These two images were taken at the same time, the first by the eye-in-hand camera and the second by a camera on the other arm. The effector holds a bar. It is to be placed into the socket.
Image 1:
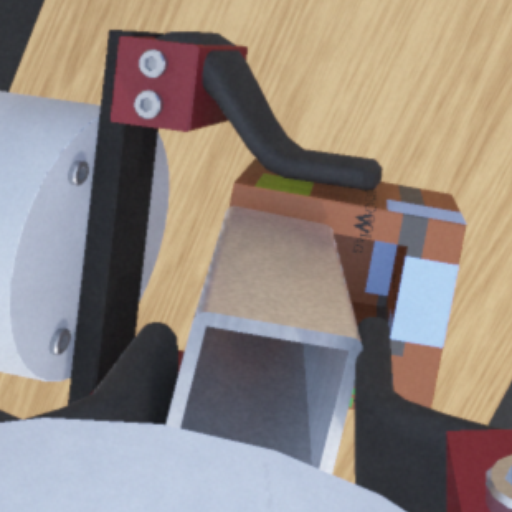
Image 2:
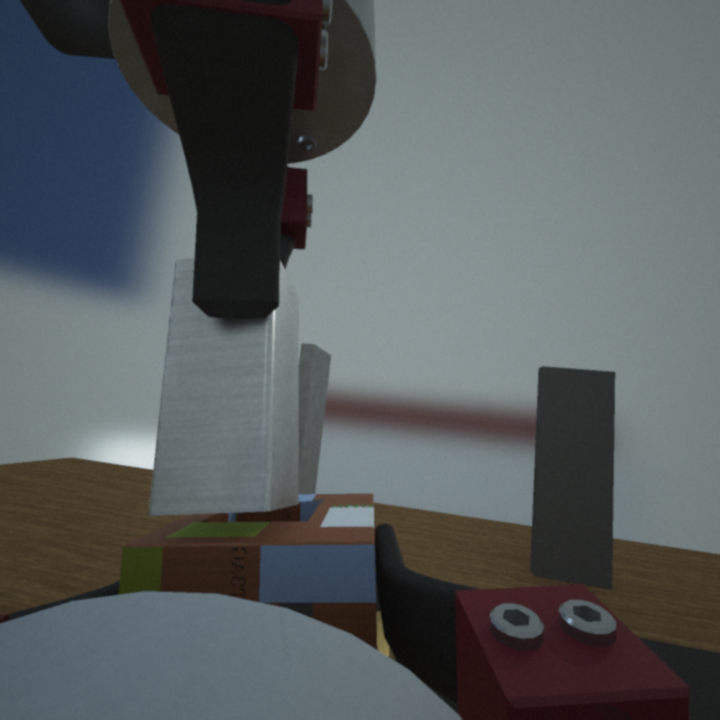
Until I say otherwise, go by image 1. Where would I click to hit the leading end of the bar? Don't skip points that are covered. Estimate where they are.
(268, 268)
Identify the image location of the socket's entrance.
(344, 289)
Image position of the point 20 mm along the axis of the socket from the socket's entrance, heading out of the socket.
(339, 339)
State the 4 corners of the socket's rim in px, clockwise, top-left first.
(301, 227), (407, 246), (387, 351), (281, 333)
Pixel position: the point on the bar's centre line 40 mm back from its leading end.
(262, 384)
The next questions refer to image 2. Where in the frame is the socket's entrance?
(267, 510)
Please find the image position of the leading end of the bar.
(231, 509)
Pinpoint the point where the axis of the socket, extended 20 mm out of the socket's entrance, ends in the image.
(269, 415)
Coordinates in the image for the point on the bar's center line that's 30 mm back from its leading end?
(239, 349)
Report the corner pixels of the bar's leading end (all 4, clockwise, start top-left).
(143, 516), (204, 507), (300, 503), (268, 511)
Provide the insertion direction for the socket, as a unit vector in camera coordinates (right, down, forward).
[0.02, 0.98, -0.17]
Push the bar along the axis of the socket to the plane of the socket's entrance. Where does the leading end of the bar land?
(230, 528)
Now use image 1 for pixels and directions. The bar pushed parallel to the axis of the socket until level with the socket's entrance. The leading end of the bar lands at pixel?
(270, 262)
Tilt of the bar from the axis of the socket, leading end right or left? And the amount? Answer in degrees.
Left, 7°
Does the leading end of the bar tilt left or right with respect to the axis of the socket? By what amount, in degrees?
Left, 7°
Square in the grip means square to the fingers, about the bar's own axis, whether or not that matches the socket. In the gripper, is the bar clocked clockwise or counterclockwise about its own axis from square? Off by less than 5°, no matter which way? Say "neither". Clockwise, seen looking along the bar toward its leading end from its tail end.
Clockwise
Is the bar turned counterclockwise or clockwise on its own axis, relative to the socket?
Clockwise
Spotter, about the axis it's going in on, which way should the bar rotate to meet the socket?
Counterclockwise
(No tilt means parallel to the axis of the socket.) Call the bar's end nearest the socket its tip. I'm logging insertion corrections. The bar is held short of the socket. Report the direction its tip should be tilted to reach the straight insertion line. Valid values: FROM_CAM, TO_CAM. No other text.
TO_CAM
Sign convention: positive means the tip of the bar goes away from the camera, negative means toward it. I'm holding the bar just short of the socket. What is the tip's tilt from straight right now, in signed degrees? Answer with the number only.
2
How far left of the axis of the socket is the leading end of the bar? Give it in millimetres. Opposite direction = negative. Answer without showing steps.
+14.8
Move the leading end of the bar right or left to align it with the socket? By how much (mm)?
Right, 14.8 mm
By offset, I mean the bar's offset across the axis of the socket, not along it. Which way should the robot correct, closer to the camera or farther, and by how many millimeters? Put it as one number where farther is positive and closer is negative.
+1.9 mm
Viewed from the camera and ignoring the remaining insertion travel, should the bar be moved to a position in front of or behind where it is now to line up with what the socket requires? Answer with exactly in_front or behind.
behind
